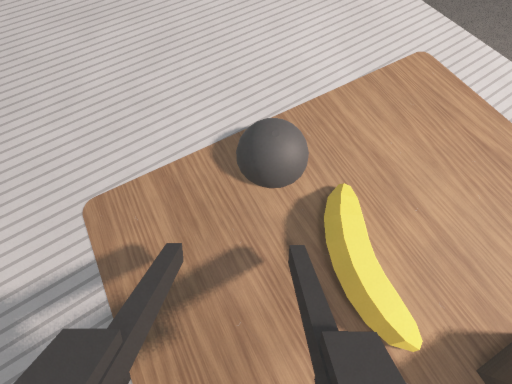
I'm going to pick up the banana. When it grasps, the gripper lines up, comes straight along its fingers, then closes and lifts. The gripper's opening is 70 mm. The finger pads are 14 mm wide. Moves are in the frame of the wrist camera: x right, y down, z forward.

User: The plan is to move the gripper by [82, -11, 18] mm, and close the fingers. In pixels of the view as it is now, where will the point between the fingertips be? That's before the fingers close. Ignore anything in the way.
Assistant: [347, 231]

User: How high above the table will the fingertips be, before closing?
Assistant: 11 mm

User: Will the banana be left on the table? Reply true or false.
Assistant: false

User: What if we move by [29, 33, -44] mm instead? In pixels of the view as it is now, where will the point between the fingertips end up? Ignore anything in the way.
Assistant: [289, 348]

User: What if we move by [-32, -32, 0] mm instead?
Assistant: [187, 205]

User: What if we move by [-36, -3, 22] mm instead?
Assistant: [191, 240]

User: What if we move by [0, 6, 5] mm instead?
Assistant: [236, 260]

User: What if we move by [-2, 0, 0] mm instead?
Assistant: [233, 252]

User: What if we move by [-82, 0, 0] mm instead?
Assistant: [112, 252]
